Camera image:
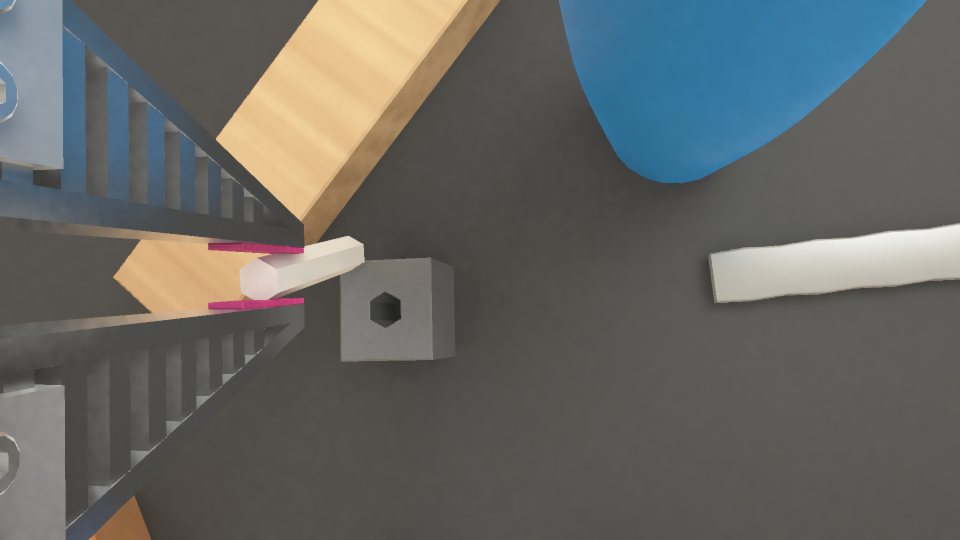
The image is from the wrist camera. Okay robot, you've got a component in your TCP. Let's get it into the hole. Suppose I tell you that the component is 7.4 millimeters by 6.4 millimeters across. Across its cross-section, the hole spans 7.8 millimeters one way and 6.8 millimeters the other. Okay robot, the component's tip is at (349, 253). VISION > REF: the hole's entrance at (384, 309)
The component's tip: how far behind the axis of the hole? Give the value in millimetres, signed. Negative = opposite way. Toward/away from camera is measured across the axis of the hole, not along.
+10.0

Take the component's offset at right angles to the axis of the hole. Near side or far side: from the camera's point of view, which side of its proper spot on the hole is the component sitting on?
Far side

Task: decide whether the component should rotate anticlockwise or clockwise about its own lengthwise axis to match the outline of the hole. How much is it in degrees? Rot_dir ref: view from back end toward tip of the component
2.0 deg anticlockwise

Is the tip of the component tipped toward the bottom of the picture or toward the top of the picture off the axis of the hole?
Up
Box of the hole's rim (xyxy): [369, 292, 400, 327]
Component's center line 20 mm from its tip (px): (308, 266)
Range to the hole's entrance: 14.1 cm
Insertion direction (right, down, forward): [0.18, 0.08, 0.98]
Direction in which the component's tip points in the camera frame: [0.19, -0.15, 0.97]
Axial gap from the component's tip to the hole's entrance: 1.0 mm
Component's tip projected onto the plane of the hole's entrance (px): (351, 253)
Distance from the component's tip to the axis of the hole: 14.3 mm
